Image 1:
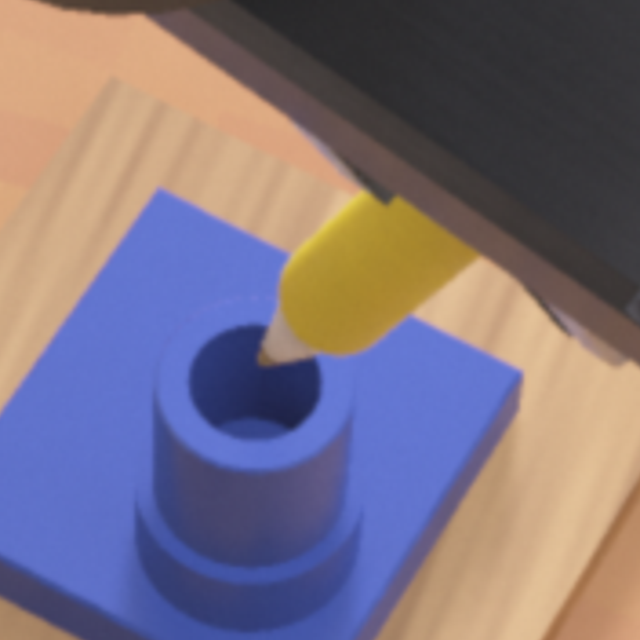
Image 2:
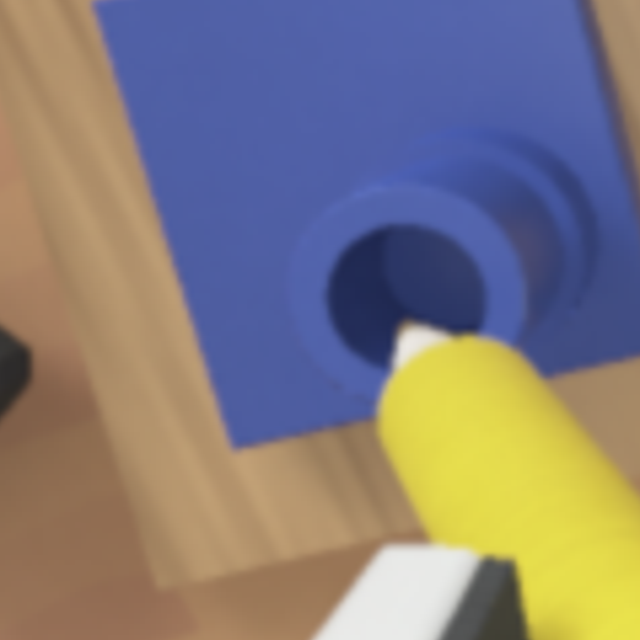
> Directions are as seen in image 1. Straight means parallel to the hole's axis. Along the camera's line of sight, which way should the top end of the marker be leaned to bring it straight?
Away from the camera
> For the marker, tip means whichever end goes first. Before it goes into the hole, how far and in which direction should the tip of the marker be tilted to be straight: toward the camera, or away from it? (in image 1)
16° toward the camera
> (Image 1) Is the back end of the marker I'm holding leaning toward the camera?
Yes.
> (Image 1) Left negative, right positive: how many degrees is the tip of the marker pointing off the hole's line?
-15°
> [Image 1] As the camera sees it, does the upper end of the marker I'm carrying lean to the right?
Yes
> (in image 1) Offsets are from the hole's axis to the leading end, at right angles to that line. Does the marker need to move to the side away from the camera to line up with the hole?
Yes
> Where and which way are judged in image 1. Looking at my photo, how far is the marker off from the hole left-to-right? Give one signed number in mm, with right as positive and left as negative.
+1 mm
